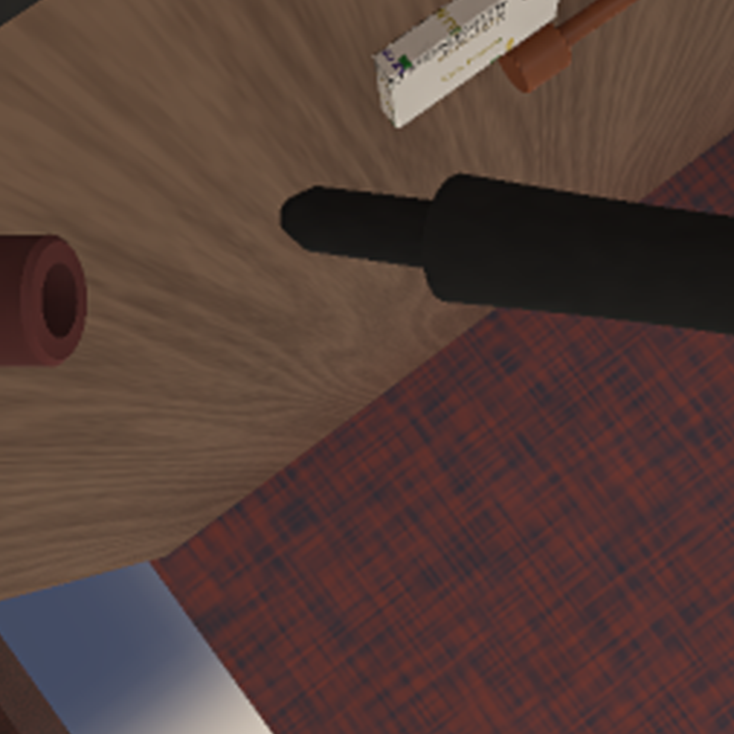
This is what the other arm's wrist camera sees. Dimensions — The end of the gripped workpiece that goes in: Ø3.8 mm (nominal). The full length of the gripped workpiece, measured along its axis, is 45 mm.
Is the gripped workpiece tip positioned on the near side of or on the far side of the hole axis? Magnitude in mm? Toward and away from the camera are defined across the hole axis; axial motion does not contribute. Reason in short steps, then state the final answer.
Tip at [290, 215], hole at [60, 300]
Gap along the axis ≈ 12.9 mm
Pushed straight in, it lands at [78, 218]
Its miss has a component of 20.2 px to the far side
Scale that way ≈ 8.13 px/mm
Offset = 20.2 / 8.13 = 2.5 mm
Answer: 2.5 mm to the far side
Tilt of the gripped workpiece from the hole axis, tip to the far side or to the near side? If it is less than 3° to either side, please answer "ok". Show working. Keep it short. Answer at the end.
If it were straight, the gripped workpiece would be seen about 72° from end-on
It's seen about 54° from end-on
Its back end leans 72 - 54 = 18° to the near side, so its tip points to the far side
Answer: far side
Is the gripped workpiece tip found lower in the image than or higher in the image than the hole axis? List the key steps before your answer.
Tip at [290, 215], hole at [60, 300]
Gap along the axis ≈ 12.9 mm
Pushed straight in, it lands at [78, 218]
Its miss has a component of 81.4 px toward the top of the picture
Scale that way ≈ 17.31 px/mm
Offset = 81.4 / 17.31 = 4.7 mm
Answer: higher
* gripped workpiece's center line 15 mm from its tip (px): [523, 247]
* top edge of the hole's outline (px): [59, 262]
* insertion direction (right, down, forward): [-0.99, 0.01, 0.15]
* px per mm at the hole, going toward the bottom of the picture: 17.5
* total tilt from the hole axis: 19°
